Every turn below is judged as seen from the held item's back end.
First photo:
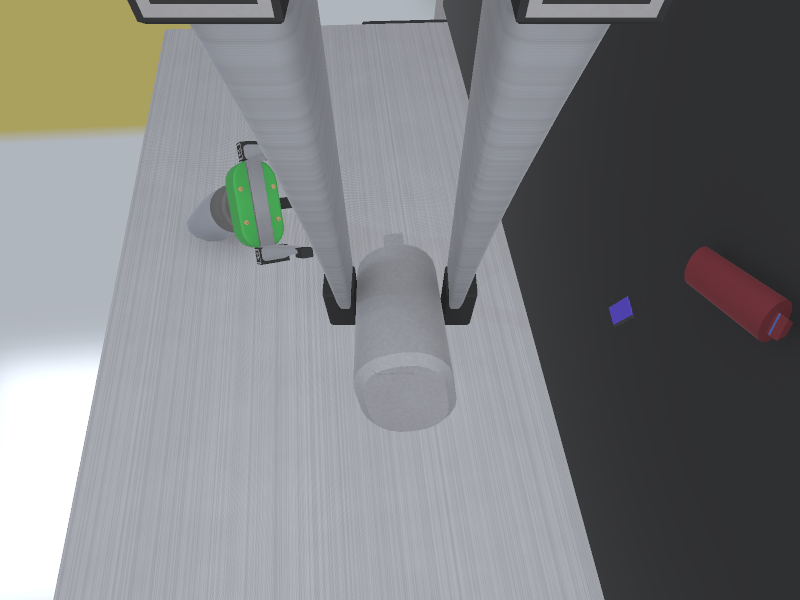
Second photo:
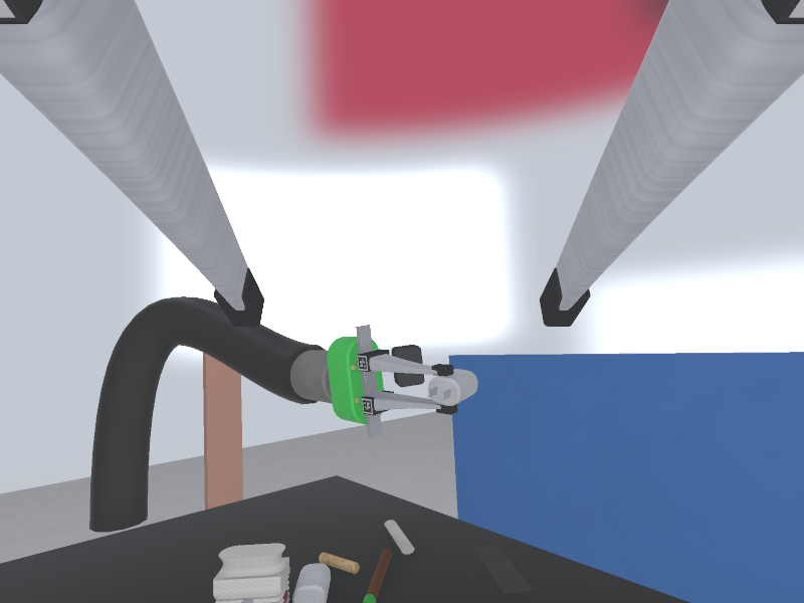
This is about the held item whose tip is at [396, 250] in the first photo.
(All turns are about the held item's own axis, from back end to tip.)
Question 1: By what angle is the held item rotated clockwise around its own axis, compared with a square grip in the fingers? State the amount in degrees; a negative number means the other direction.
-9
